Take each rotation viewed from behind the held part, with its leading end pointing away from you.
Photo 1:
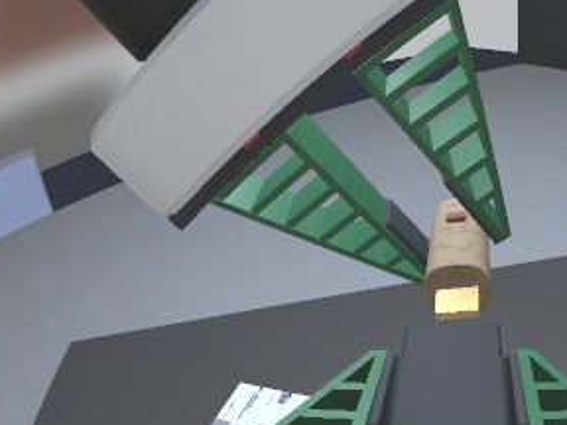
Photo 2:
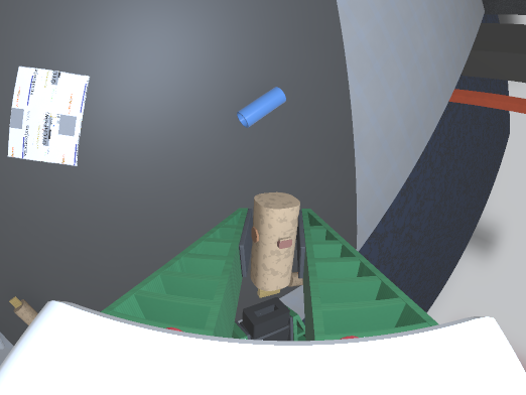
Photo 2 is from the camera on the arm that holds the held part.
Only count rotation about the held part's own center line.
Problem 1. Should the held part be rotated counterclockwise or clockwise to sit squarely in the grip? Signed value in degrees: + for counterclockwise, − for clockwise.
-28.9
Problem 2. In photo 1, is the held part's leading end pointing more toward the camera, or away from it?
toward
